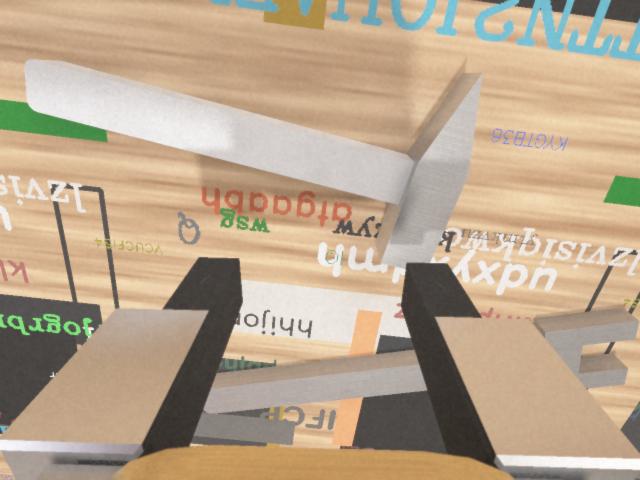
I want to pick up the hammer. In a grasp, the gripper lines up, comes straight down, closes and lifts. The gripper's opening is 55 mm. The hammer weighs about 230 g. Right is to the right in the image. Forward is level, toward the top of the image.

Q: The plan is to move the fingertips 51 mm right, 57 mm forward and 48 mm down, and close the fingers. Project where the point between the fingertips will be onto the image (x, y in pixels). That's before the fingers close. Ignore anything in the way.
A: (452, 93)

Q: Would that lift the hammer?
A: Yes

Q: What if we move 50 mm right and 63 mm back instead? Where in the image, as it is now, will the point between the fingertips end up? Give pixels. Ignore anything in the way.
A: (443, 412)

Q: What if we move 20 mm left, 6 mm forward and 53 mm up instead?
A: (220, 388)

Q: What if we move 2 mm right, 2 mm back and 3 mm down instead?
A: (327, 279)

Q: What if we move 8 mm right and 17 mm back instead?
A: (342, 319)
